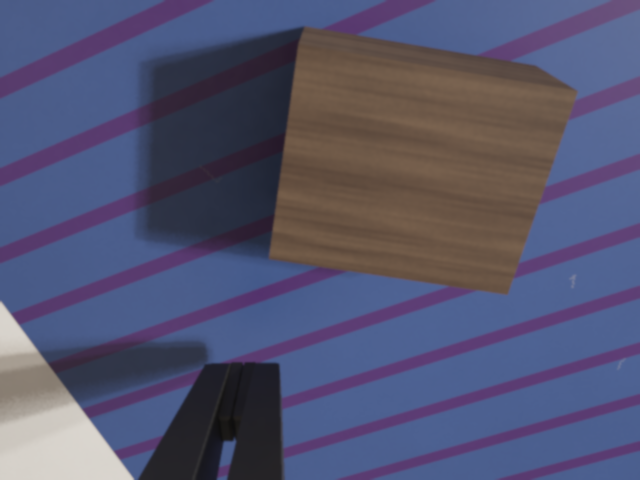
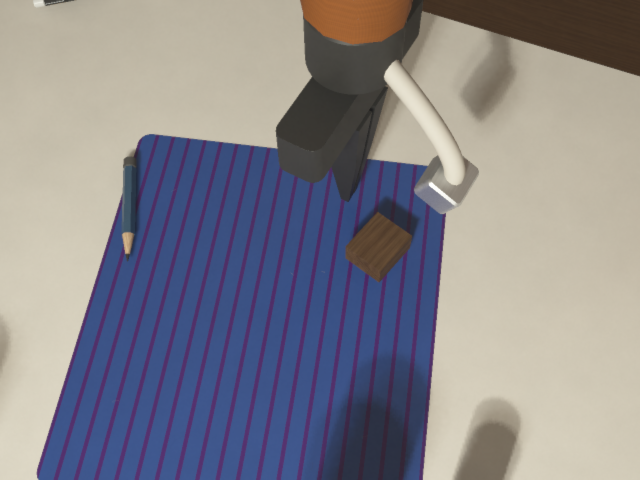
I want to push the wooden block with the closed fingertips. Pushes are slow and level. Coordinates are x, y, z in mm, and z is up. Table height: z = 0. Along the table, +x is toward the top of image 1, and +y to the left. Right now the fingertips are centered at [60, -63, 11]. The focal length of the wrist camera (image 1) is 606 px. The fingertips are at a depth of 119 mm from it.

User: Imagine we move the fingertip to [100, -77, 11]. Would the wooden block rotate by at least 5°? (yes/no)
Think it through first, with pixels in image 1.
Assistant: The push goes from [245, 372] to [315, 180].
In image 1, it goes mostly up.
The center of mass is at [405, 159].
The push's line passes left of the center of mass.
Pushing up, left of the center of mass, turns it clockwise.
Answer: yes
